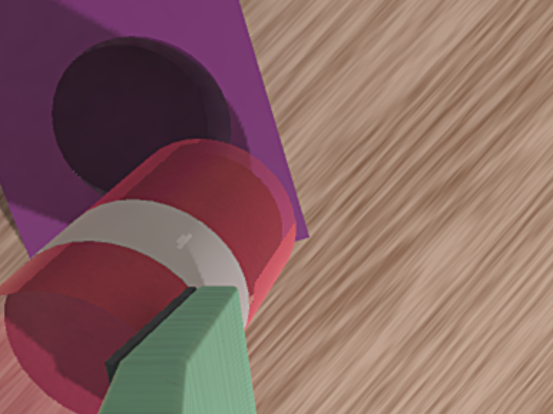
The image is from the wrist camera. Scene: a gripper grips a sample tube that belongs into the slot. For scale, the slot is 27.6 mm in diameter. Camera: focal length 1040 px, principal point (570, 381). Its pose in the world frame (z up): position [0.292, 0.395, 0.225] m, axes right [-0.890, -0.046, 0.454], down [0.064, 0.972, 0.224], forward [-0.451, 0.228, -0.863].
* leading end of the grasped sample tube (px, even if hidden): (215, 216)
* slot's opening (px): (144, 123)
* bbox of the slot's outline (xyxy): [52, 36, 230, 207]
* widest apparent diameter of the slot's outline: 184 px
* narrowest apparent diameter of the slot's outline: 166 px
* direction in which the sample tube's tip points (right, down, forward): [0.01, -0.49, 0.87]
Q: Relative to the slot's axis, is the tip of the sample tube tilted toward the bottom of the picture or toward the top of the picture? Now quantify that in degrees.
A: 15.1° up
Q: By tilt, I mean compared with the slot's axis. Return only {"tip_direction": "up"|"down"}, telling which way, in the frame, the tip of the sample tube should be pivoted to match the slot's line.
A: {"tip_direction": "down"}
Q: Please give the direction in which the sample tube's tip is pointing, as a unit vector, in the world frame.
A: [-0.43, -0.28, -0.86]
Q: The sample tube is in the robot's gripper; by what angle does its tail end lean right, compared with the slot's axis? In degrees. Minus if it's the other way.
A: -26.4
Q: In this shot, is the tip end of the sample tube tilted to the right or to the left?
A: It's tilted to the right.
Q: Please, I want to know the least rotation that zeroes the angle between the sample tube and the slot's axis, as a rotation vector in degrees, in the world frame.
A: [17, -26, 0]
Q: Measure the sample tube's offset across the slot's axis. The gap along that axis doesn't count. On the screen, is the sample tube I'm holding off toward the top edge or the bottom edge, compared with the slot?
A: bottom
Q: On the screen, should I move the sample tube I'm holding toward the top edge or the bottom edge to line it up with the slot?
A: top
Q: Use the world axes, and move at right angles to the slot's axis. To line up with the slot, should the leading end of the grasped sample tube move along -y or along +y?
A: -y
